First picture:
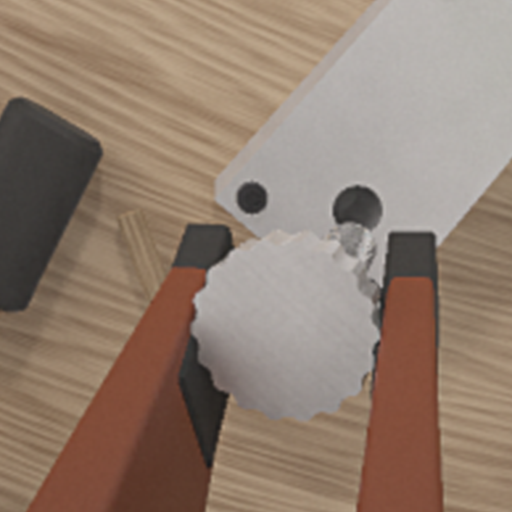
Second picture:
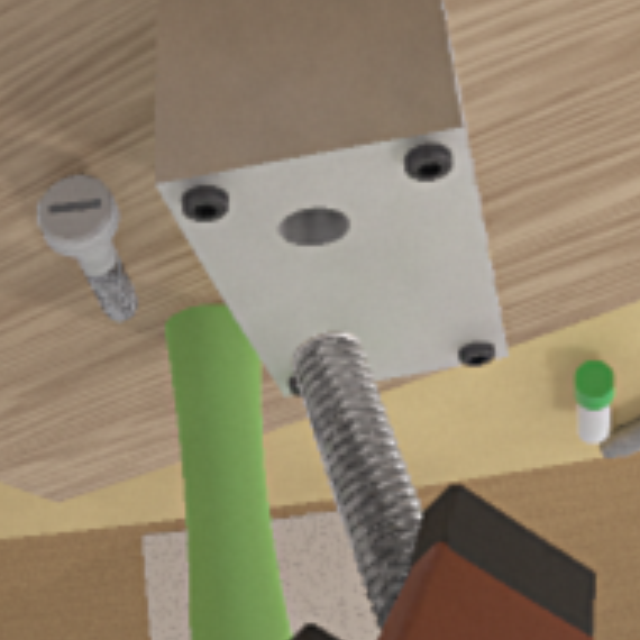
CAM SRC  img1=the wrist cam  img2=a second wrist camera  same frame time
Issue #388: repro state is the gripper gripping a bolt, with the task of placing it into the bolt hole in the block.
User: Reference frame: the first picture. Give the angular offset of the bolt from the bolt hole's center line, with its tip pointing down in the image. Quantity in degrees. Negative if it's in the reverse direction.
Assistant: -0.3

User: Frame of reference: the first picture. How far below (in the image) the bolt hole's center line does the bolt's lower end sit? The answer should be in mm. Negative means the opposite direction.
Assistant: 4.0

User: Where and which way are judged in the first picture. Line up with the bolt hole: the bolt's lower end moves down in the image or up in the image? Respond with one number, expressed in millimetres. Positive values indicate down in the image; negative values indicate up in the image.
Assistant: -4.0

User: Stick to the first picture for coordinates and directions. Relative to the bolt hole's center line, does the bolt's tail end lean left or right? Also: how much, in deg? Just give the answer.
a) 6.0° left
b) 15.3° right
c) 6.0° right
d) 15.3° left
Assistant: d

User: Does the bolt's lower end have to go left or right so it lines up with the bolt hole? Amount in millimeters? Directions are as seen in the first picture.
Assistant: 4.7 mm right

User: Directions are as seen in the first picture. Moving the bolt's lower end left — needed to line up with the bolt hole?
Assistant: no
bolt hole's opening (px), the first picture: [357, 210]
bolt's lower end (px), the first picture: [350, 247]
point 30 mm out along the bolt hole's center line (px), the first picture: [381, 231]
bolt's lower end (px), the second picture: [326, 354]
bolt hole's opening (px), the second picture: [314, 227]
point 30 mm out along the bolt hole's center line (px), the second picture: [335, 418]
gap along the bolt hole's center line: 23.3 mm
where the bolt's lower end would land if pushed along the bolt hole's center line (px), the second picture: [311, 204]
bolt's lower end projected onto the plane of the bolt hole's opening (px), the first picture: [335, 229]
